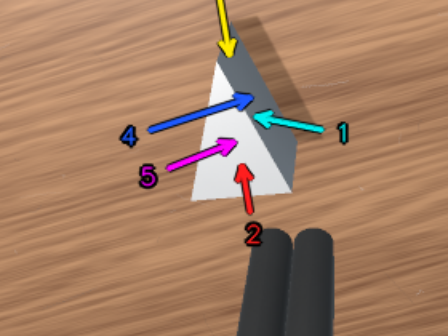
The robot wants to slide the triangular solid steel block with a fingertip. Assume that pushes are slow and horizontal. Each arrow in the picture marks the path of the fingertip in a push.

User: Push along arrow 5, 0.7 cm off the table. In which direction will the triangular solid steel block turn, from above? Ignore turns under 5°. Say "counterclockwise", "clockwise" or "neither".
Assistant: counterclockwise
